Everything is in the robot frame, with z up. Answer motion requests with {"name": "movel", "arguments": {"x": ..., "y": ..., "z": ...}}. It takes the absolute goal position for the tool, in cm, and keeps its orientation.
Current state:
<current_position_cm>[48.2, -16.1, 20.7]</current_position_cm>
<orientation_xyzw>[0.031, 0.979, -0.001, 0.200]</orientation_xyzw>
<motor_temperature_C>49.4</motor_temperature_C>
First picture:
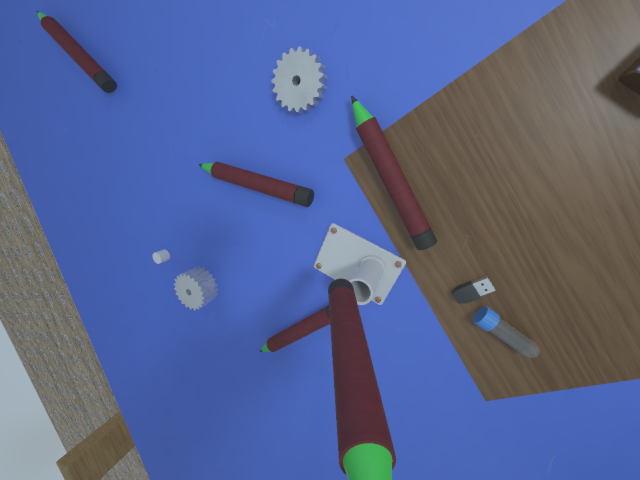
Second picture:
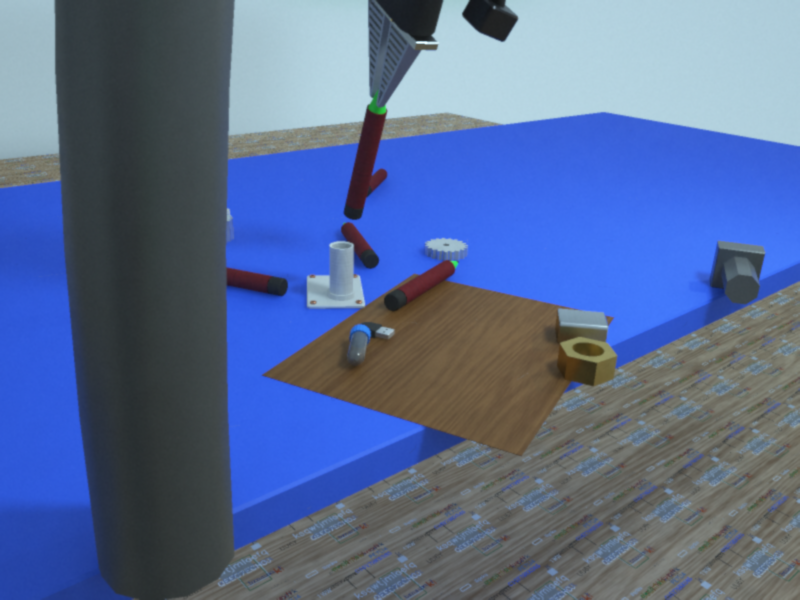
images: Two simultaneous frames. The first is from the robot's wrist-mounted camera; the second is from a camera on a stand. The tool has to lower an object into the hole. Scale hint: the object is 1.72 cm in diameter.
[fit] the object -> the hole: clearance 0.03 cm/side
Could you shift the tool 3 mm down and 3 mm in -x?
{"name": "movel", "arguments": {"x": 47.9, "y": -16.1, "z": 20.4}}
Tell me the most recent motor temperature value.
49.4 C
